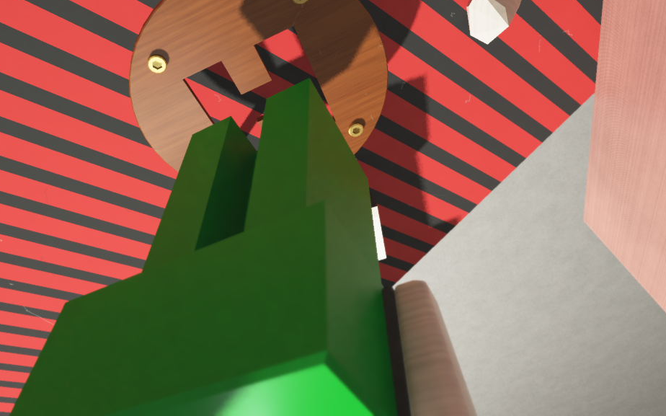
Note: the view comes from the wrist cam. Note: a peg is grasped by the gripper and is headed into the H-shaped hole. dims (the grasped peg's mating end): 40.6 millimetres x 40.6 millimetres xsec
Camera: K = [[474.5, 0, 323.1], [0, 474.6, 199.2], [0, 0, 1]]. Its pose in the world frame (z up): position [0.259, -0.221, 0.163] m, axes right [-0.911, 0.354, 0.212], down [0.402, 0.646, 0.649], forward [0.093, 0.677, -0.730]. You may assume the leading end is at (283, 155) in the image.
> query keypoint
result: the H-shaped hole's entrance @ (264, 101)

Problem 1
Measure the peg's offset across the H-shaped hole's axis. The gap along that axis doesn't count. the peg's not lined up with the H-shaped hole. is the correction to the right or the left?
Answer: to the left

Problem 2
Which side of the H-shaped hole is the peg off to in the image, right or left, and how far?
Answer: Right, 1.8 mm

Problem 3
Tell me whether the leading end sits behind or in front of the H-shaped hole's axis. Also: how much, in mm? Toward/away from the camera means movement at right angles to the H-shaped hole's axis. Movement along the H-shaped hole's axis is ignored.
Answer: 3.3 mm behind

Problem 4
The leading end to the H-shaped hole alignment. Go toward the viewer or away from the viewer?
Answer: Toward

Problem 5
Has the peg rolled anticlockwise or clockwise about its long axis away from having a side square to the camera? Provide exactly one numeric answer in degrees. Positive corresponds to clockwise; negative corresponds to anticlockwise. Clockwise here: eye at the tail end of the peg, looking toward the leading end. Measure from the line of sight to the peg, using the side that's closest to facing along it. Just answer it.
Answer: -35

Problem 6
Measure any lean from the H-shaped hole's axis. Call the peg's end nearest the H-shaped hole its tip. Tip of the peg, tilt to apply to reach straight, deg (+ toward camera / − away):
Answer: 3°

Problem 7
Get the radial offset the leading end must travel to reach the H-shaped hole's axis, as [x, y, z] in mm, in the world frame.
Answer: [1.0, -3.6, 0.0]

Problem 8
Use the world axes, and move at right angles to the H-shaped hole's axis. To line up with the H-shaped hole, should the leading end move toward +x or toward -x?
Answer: +x

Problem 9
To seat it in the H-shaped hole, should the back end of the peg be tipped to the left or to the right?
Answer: right

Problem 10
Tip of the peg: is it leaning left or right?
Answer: Right.

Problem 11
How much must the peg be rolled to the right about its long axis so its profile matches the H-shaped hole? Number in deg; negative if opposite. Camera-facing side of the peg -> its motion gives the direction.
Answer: 6

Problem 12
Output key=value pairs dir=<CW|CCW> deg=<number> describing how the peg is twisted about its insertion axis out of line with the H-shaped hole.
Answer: dir=CCW deg=6

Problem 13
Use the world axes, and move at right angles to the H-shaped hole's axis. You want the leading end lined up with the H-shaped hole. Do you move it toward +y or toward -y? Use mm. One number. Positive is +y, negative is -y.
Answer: -3.6
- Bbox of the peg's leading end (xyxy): [206, 81, 358, 215]
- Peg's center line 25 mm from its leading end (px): (278, 207)
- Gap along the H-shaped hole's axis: 29.6 mm
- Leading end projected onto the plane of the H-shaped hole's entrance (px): (271, 108)
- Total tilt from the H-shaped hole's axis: 12 deg
